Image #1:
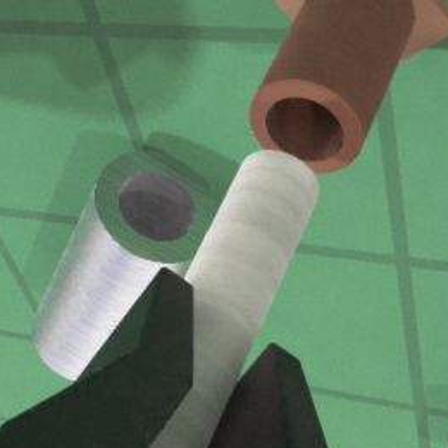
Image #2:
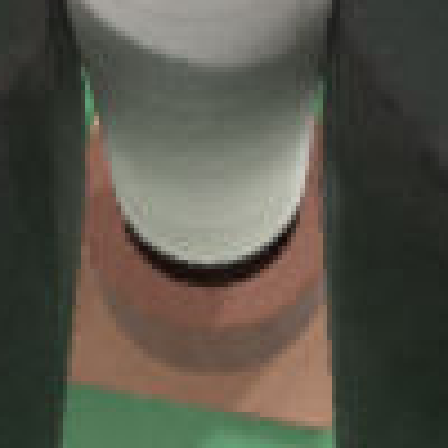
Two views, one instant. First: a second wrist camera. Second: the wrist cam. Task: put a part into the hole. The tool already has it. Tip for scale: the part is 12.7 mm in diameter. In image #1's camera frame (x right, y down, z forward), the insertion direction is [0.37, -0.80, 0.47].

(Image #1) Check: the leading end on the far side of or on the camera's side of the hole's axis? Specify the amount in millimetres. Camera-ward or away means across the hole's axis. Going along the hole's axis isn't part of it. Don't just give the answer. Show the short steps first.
Leading end at (282, 175), hole at (304, 130)
Gap along the axis ≈ 10.4 mm
Pushed straight in, it lands at (304, 129)
Its miss has a component of 0.4 px towards the camera
Scale that way ≈ 4.62 px/mm
Offset = 0.4 / 4.62 = 0.1 mm
=> Camera's side, 0.1 mm
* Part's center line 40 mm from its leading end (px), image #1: (183, 383)
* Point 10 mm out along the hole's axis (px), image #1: (283, 174)
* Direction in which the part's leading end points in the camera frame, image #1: [0.37, -0.80, 0.47]
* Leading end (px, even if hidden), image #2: (209, 171)
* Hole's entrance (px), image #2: (210, 196)
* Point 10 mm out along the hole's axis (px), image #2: (209, 171)
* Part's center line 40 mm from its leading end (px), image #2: (201, 34)
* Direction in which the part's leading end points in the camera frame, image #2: [0.00, 0.22, 0.98]
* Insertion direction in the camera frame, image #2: [0.00, 0.22, 0.98]
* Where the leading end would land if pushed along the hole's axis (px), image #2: (210, 197)
